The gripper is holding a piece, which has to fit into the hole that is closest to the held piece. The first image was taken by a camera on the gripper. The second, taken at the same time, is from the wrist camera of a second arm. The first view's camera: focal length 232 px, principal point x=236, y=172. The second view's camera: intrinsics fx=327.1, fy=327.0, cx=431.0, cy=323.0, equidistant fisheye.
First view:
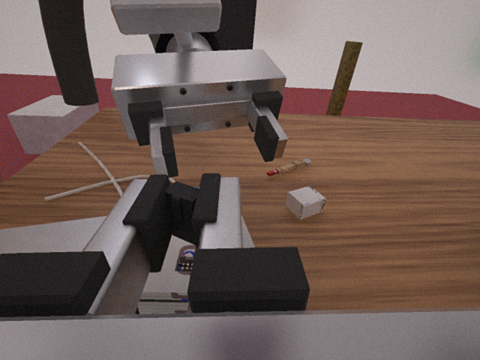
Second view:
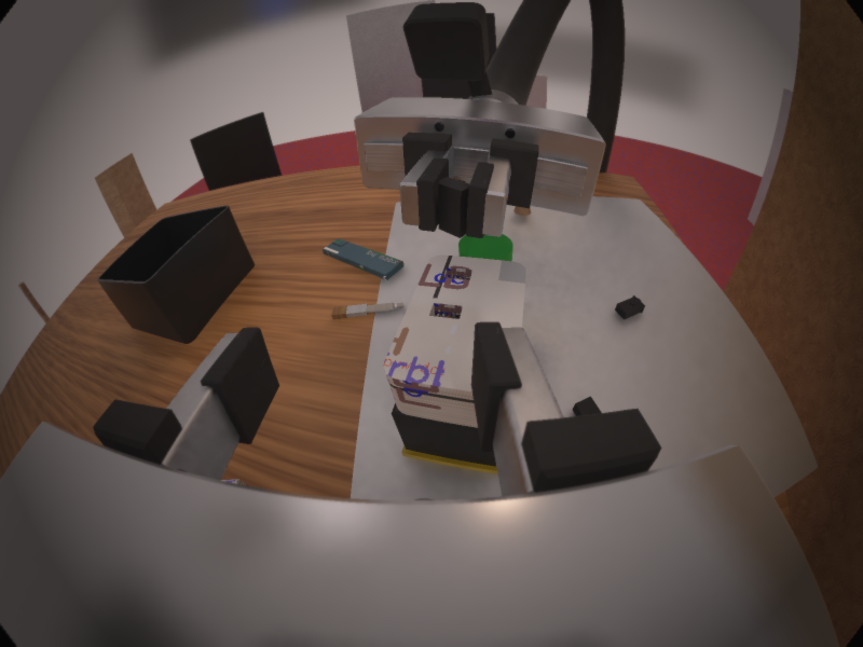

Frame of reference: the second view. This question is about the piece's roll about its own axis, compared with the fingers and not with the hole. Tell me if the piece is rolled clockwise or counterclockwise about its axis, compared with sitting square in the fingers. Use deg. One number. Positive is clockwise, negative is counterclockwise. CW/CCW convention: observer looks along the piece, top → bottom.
28
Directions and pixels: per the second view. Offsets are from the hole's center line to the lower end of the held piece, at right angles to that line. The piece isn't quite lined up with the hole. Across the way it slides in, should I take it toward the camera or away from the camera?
toward
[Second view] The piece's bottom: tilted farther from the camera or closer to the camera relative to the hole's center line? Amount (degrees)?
farther, 2°
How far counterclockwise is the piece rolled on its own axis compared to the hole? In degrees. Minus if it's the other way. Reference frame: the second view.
-28
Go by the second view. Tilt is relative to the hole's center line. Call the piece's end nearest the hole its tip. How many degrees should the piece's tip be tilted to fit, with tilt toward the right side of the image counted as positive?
3°
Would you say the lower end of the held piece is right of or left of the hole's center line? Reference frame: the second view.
left
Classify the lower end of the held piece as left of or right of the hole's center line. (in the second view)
left
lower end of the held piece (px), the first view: x=189, y=235
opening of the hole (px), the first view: x=189, y=264
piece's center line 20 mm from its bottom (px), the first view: x=183, y=192
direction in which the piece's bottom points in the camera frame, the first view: [-0.01, 0.86, 0.51]
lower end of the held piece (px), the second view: x=454, y=230
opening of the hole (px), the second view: x=458, y=273
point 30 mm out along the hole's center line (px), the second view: x=455, y=211
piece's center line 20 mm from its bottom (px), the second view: x=454, y=185
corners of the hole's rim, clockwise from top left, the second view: x=446, y=267, x=472, y=269, x=470, y=279, x=443, y=277
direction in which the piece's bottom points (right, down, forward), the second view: [0.04, 0.66, 0.75]
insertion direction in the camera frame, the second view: [0.09, 0.69, 0.72]
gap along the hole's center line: 20.2 mm
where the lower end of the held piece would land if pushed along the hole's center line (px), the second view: x=456, y=270
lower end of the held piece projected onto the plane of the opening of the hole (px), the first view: x=191, y=268
